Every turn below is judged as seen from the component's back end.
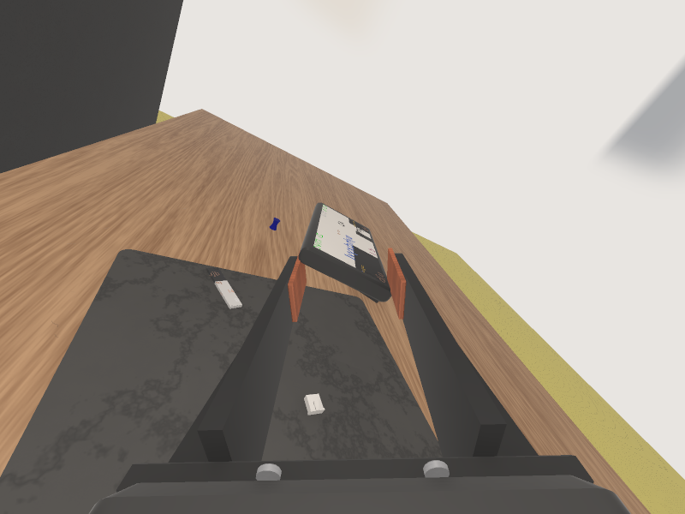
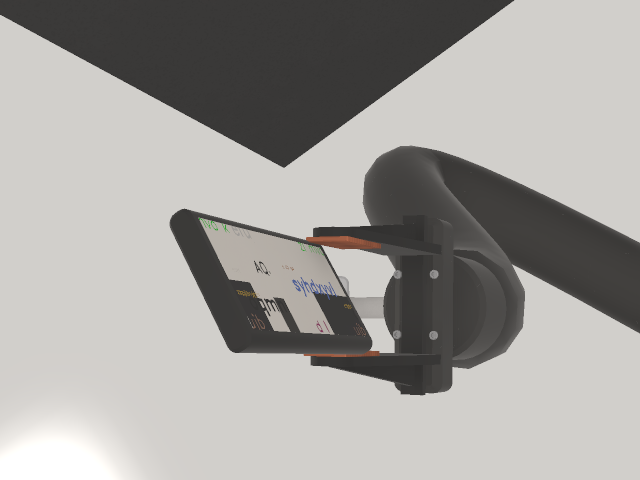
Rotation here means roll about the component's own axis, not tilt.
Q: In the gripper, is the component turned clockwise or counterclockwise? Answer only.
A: clockwise

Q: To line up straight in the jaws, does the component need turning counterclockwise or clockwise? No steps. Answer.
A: counterclockwise
